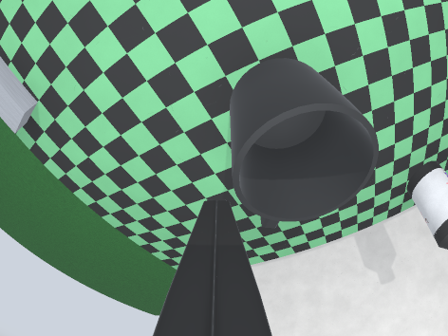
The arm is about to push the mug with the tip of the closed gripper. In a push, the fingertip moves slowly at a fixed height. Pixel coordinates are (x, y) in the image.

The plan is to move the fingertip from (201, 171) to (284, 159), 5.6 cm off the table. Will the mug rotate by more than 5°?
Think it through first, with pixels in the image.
In the image, it goes mostly right.
The center of mass is at (288, 136). Projected to the push's height, it's at (296, 156).
The push's line passes through the center of mass.
Pushing right, through the center of mass, slides it with almost no turn.
Answer: No.
